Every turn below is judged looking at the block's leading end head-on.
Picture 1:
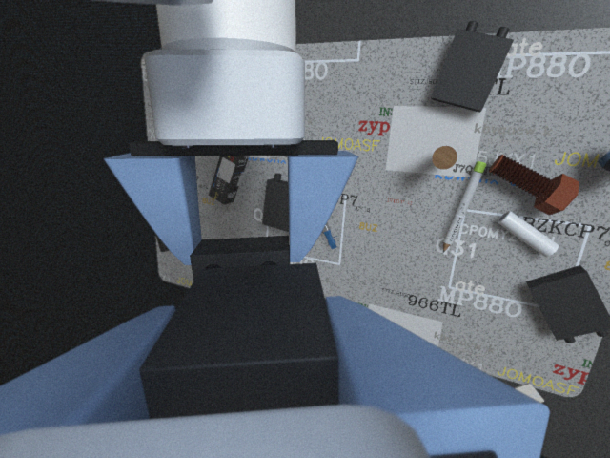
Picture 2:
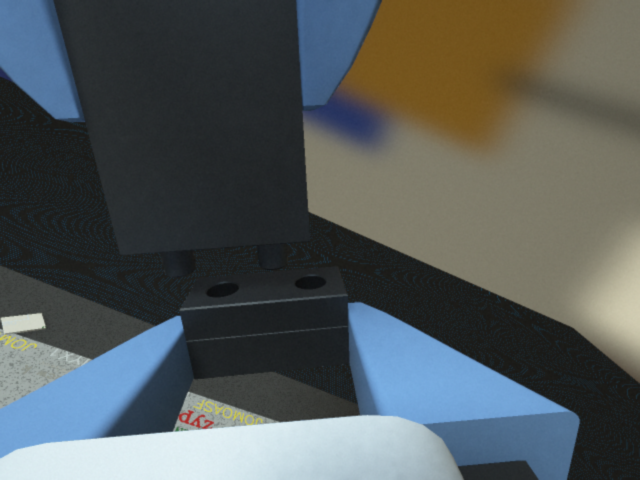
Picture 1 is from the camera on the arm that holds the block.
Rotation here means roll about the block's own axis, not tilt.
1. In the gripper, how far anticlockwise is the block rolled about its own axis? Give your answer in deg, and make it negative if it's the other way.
0
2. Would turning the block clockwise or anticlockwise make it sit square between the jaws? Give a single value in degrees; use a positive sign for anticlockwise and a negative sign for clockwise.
0
